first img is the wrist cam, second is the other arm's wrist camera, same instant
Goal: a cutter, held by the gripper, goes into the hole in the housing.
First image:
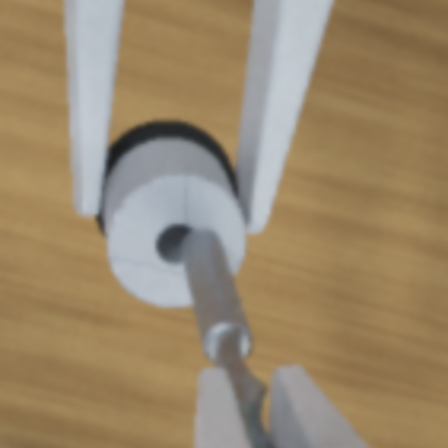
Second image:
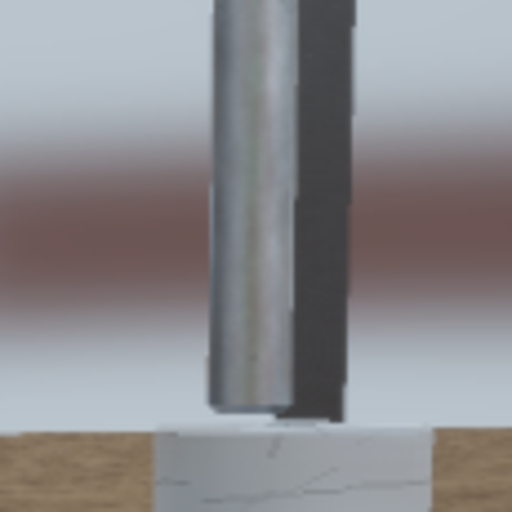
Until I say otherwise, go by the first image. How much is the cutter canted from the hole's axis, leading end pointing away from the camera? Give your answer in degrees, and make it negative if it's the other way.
-1

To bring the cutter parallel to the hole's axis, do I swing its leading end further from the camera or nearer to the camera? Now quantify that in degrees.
1° further
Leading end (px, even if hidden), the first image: [200, 246]
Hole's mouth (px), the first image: [177, 244]
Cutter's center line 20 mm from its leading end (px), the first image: [218, 310]
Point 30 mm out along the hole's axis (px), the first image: [202, 340]
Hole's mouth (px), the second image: [291, 424]
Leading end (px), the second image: [248, 413]
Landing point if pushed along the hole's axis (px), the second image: [248, 425]
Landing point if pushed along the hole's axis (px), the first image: [200, 243]
